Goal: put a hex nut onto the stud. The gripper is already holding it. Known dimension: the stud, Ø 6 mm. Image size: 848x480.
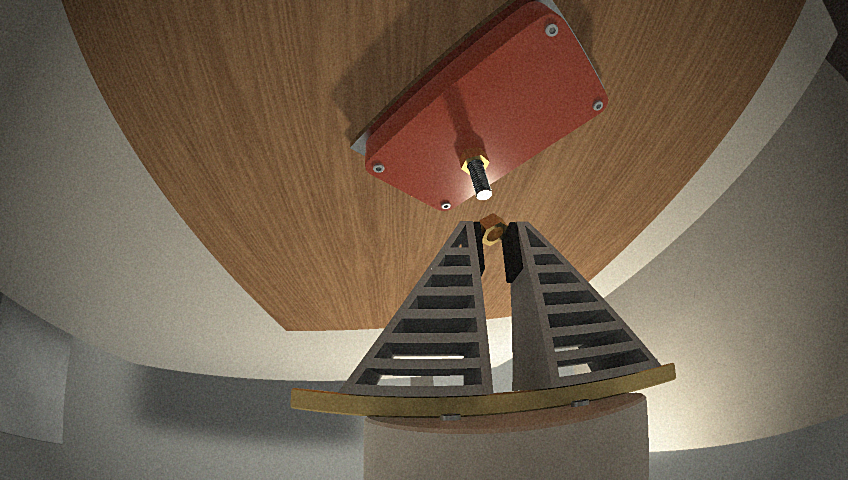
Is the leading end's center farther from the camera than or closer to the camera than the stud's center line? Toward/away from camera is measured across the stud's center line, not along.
Farther
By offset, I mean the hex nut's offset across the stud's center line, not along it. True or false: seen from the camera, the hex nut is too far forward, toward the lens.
False
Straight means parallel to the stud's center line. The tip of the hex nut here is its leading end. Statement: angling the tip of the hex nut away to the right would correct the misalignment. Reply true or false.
true
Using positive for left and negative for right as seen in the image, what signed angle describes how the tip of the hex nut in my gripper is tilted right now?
19°
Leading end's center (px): [487, 224]
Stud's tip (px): [484, 195]
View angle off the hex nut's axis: 55°
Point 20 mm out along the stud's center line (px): [497, 244]
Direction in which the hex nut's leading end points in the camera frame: [-0.37, -0.66, 0.65]
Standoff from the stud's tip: 8.6 mm
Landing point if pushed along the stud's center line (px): [482, 205]
